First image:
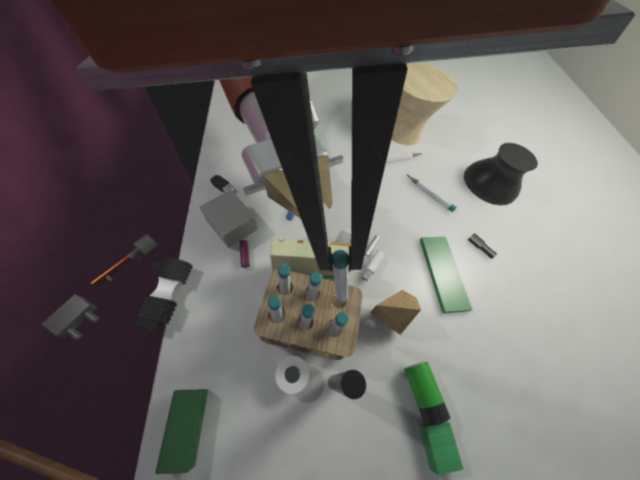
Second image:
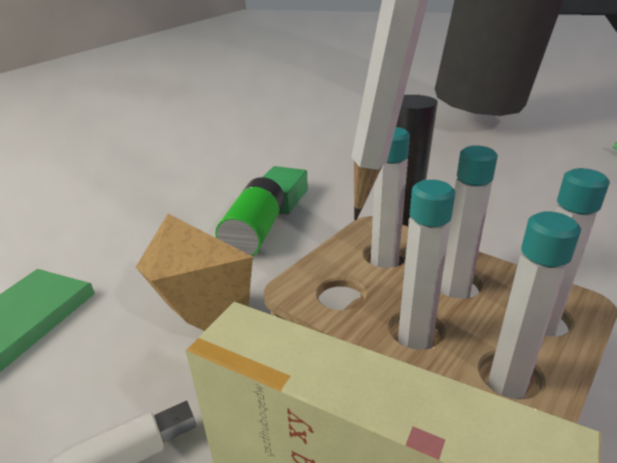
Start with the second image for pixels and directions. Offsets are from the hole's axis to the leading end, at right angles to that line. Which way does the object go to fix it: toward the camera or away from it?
Toward the camera, 9.7 mm.
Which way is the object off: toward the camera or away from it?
Away from the camera, 9.7 mm.
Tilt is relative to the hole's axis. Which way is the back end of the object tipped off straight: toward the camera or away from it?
The back end is tipped toward the camera.
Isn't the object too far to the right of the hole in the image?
Yes
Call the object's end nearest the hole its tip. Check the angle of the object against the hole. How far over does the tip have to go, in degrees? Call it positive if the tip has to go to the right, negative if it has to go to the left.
+9°
